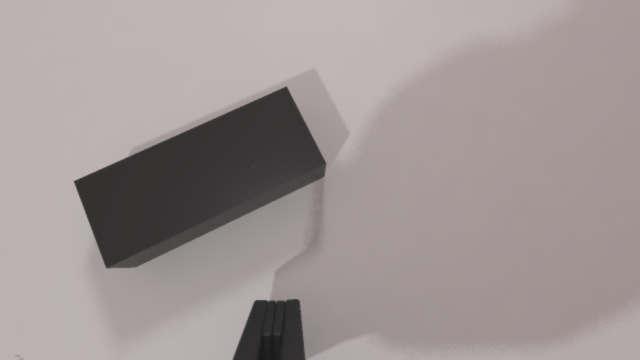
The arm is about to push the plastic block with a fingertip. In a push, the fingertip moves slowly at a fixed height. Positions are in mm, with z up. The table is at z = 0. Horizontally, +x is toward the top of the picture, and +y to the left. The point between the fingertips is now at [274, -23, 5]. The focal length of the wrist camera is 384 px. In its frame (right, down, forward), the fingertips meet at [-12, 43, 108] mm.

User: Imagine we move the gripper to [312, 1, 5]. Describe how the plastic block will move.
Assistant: It slides, and turns clockwise by about 25° (seen from above).

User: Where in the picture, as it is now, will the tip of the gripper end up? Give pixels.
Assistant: [200, 197]

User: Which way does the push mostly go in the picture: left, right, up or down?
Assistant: up

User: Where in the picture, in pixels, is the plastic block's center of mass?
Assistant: [209, 178]
